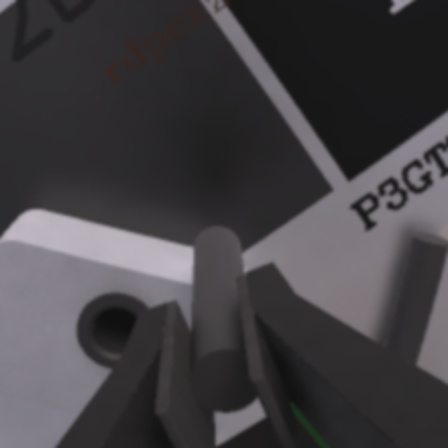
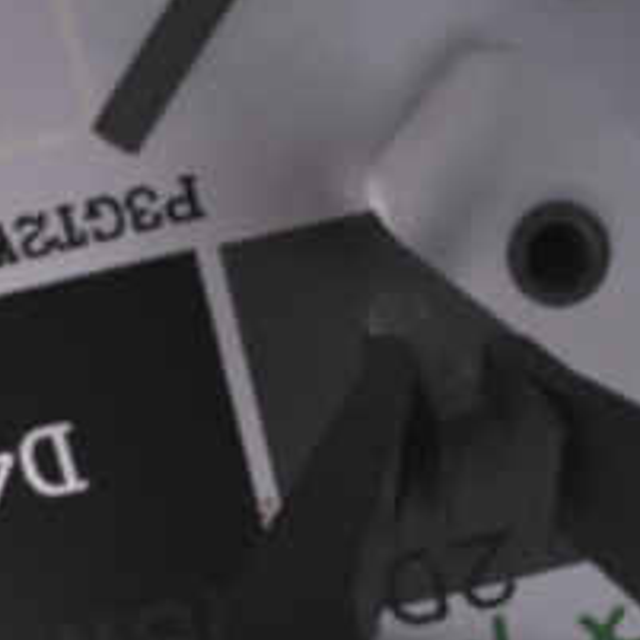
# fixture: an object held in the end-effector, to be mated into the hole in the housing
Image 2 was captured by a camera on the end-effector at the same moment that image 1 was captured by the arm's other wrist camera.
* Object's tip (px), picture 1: (217, 248)
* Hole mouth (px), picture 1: (117, 333)
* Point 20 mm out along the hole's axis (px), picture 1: (107, 370)
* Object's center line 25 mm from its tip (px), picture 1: (219, 286)
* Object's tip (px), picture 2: (397, 318)
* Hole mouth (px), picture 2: (560, 255)
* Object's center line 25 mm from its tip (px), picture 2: (419, 358)
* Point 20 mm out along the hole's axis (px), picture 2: (593, 280)
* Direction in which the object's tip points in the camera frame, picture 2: [0.00, -0.29, 0.96]
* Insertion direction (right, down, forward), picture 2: [0.00, -0.29, 0.96]
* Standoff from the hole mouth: 2.0 mm
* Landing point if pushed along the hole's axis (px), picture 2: (395, 316)
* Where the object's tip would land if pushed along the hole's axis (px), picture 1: (216, 246)

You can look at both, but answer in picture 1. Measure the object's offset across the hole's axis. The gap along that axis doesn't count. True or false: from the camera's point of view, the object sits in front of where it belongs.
True

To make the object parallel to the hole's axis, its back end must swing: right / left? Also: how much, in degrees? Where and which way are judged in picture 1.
0.0°

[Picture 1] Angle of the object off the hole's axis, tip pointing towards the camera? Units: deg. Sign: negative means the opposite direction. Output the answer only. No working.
0.0
